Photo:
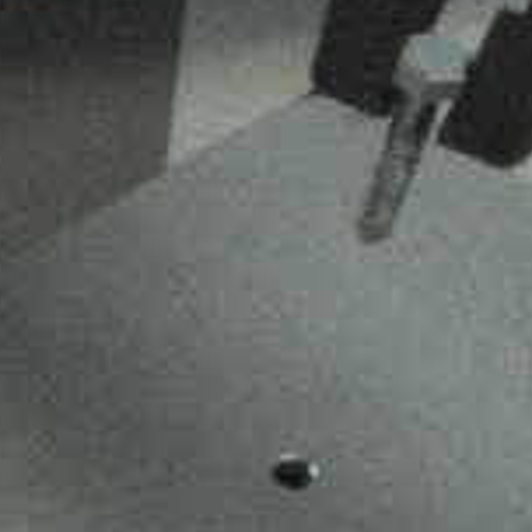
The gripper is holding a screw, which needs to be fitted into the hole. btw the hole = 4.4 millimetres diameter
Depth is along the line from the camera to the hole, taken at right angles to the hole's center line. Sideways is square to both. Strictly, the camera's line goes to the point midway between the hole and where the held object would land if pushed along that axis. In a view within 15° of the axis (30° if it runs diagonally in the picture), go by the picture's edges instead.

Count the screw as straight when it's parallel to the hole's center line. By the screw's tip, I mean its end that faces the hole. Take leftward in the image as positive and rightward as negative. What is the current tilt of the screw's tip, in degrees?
2.6°
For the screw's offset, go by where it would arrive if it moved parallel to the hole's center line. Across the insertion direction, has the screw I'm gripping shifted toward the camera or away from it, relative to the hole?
It has shifted away from the camera.
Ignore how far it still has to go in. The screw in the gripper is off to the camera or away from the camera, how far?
Away from the camera, 2 mm.
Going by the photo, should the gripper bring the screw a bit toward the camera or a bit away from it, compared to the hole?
A bit toward the camera, 2 mm.
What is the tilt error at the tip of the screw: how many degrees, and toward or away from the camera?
3.5° away from the camera
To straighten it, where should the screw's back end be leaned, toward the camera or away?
It should be leaned away from the camera.
